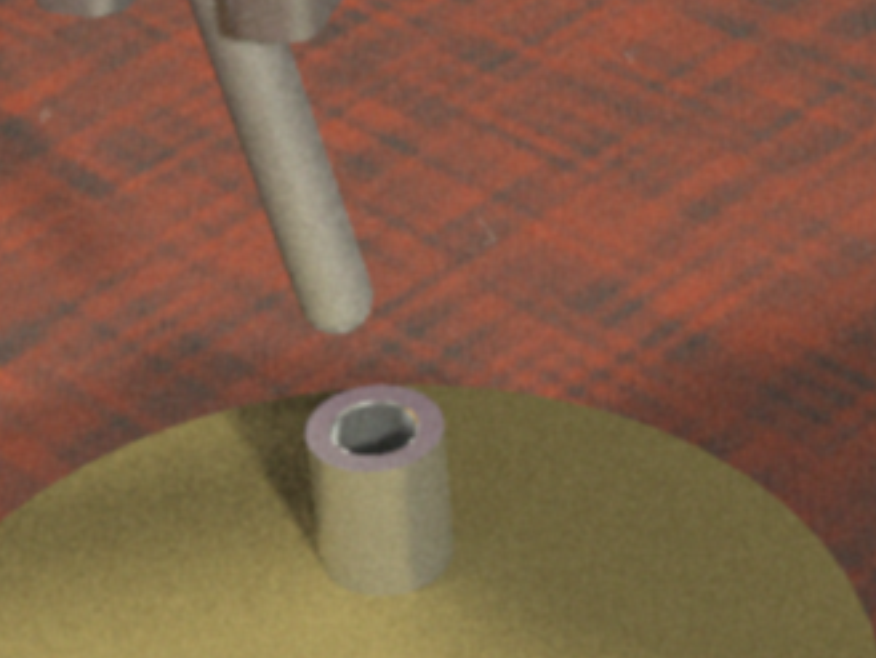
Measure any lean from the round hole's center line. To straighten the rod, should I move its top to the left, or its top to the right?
Top to the right
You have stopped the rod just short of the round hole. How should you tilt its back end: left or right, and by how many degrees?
Right, 11°
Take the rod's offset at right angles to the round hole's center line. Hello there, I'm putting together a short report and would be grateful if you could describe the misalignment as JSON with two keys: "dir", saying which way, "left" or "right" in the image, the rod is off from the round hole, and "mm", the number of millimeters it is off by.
{"dir": "left", "mm": 1.4}
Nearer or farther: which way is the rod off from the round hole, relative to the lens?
Farther
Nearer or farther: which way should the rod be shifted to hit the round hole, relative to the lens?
Nearer
